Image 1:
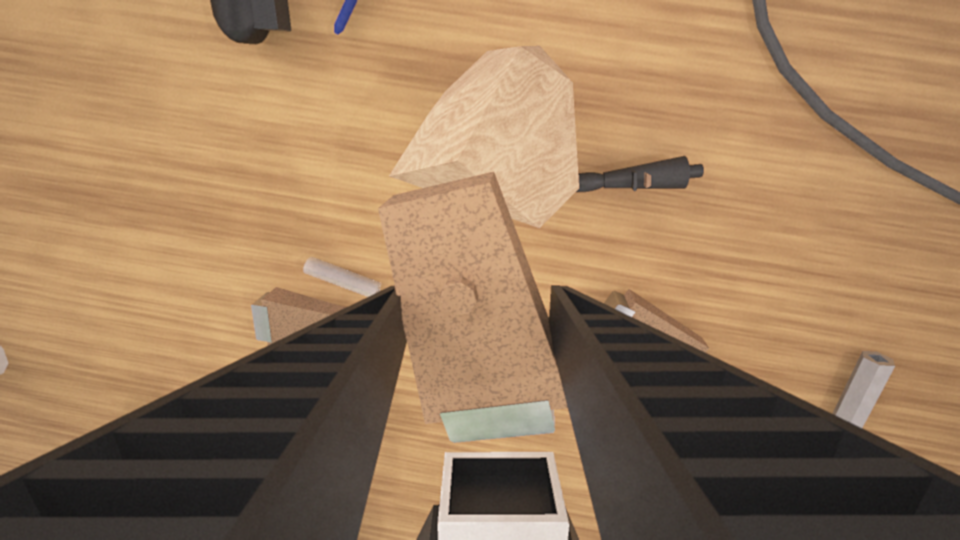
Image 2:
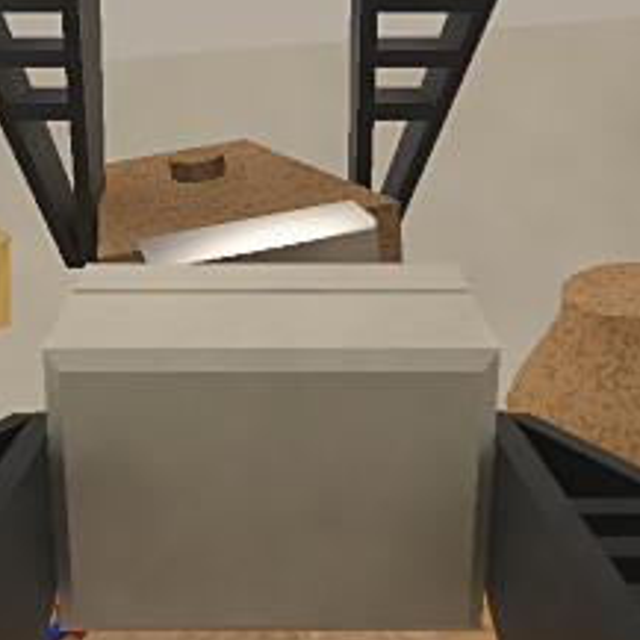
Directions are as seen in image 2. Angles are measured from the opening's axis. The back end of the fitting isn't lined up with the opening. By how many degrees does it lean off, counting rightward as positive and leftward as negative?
-14°
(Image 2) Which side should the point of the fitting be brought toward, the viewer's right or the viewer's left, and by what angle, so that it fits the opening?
The viewer's left, 14°
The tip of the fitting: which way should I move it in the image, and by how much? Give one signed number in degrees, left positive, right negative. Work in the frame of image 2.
14°
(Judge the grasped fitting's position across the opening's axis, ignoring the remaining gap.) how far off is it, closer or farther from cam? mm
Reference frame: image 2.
farther, 0.8 mm
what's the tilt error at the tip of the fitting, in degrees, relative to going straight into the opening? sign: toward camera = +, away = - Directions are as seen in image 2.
-2°
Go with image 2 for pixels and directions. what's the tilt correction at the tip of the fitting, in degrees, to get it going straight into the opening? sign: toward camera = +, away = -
+2°
